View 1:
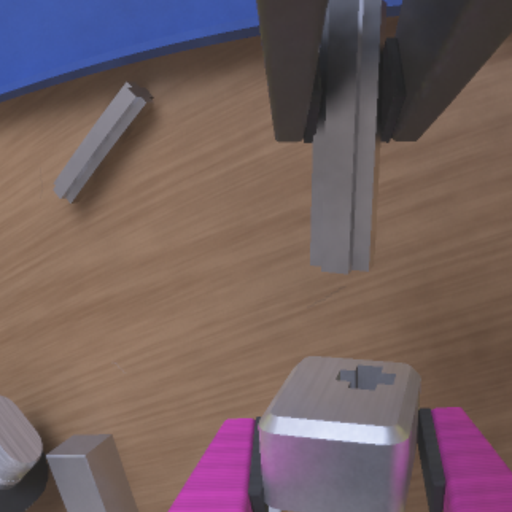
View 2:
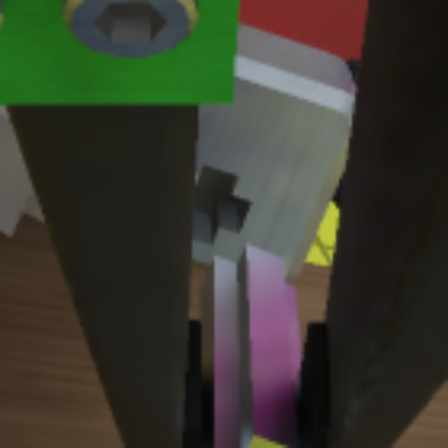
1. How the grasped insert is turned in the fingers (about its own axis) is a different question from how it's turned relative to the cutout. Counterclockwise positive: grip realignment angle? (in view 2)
+22°

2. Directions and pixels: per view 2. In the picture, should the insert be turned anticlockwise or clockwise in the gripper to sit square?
anticlockwise

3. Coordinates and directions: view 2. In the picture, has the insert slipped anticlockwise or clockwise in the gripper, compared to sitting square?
clockwise

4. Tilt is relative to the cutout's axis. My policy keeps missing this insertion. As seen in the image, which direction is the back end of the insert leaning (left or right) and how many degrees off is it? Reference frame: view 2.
Left, 2 degrees

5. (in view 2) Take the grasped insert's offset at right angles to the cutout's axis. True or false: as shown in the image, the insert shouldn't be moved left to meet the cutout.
False

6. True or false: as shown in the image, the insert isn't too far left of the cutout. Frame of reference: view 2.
True

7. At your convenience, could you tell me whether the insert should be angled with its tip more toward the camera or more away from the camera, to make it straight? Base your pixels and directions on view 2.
Toward

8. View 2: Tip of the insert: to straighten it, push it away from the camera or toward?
Toward

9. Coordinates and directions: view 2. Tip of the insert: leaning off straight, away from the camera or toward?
Away

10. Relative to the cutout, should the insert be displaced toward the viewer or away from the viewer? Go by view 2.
Toward the viewer
